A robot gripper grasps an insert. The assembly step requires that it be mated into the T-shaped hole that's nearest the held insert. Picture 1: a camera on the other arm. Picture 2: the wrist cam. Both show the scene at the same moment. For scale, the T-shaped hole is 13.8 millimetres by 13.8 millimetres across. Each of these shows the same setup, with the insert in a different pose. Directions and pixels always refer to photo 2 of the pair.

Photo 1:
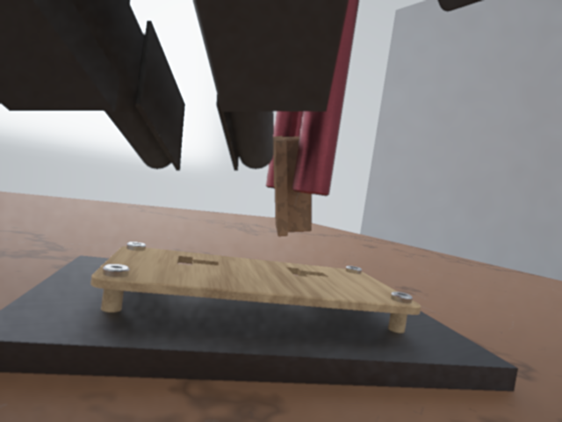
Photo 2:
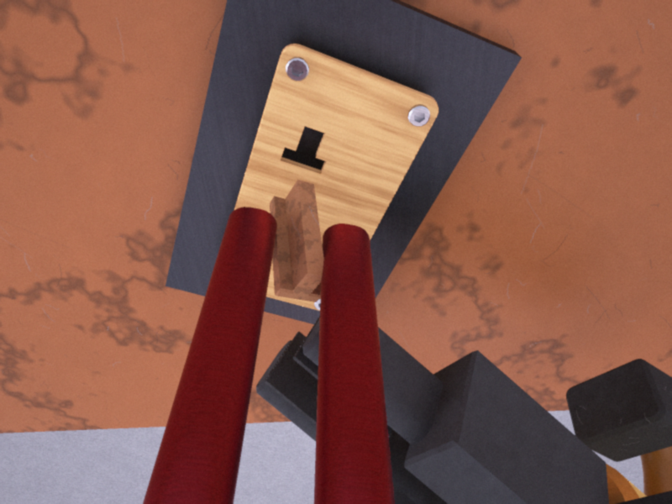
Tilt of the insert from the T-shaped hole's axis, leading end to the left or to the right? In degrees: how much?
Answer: 9° left
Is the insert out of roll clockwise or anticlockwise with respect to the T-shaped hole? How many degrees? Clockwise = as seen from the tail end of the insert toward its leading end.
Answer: 7° clockwise
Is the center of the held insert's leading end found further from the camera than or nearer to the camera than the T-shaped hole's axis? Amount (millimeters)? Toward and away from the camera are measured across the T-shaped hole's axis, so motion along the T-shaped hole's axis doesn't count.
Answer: 7 mm further
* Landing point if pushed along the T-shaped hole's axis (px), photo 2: (299, 169)

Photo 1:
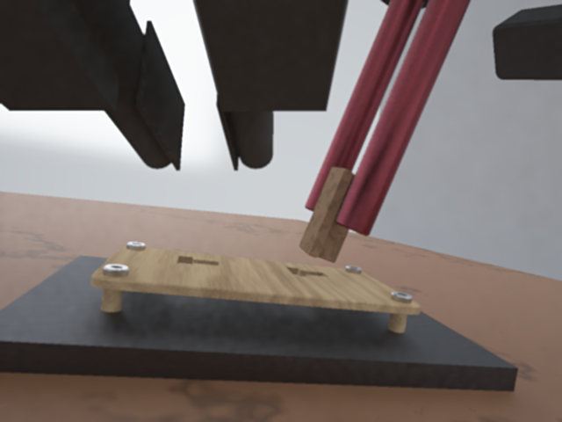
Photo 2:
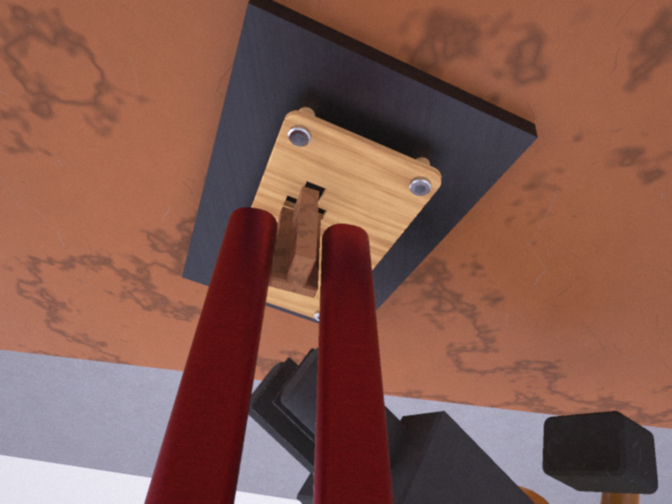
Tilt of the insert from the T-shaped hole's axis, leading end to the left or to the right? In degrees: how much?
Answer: 6° left
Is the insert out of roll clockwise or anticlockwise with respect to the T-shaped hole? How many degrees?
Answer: 3° anticlockwise
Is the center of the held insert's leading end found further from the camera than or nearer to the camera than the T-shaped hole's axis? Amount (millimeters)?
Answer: 4 mm nearer
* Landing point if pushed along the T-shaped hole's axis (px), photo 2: (308, 190)
